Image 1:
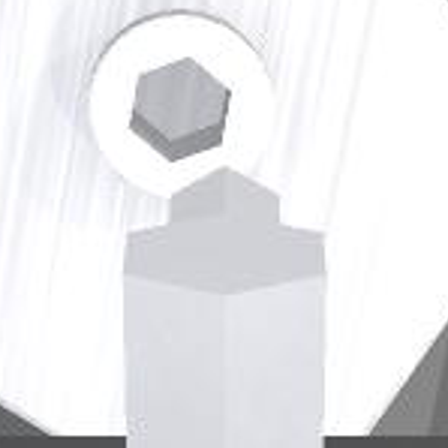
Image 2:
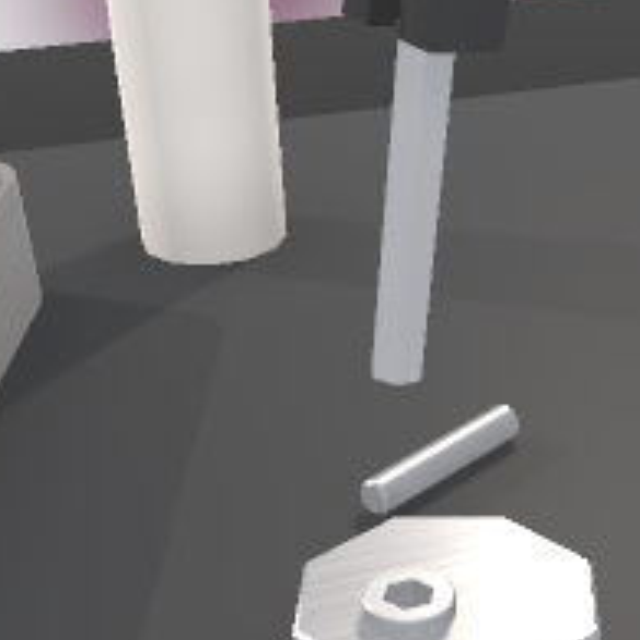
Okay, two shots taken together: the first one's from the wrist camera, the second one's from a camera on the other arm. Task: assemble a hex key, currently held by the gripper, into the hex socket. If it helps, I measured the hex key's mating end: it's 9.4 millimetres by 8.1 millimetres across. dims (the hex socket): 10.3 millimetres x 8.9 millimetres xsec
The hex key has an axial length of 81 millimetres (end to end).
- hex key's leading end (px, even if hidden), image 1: [224, 221]
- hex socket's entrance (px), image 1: [180, 110]
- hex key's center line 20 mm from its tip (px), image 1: [224, 323]
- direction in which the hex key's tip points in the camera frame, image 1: [0.00, -0.45, 0.89]
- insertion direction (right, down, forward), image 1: [-0.02, -0.34, 0.94]
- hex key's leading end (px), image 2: [395, 375]
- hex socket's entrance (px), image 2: [408, 593]
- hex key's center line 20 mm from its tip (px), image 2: [406, 258]
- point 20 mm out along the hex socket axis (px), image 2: [405, 501]
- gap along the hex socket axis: 42.8 mm
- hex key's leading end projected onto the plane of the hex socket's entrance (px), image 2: [403, 584]
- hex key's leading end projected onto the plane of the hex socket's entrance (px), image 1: [214, 117]
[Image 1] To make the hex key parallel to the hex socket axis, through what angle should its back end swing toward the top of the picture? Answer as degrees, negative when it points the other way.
7
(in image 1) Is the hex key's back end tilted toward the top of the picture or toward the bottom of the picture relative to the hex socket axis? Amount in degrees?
7° down
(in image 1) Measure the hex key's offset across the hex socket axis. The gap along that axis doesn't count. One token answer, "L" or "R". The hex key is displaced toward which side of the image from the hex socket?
R
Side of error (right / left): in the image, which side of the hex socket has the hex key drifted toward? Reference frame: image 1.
Right
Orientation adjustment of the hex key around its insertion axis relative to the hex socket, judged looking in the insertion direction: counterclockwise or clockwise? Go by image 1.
clockwise
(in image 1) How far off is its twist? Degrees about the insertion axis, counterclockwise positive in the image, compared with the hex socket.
+11
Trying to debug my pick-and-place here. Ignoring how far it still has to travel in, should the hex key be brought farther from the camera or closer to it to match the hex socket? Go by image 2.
Closer
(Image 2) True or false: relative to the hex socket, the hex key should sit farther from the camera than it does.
False
